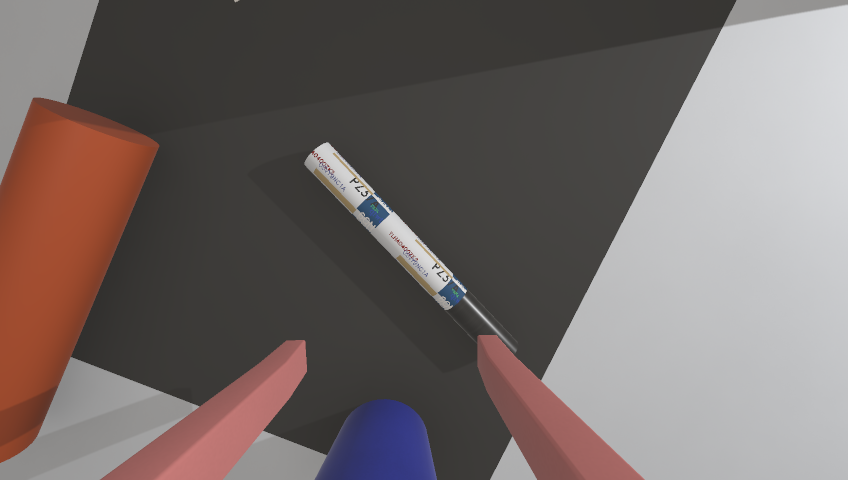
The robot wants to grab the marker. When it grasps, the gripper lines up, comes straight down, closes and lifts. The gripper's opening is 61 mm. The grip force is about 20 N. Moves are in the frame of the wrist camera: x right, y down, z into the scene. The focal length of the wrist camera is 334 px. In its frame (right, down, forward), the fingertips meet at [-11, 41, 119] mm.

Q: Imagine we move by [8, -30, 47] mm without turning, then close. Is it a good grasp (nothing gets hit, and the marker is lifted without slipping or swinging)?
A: No

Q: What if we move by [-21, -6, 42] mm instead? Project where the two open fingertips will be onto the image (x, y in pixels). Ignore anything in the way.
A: [292, 313] and [419, 310]

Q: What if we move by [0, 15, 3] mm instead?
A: [308, 393] and [476, 388]
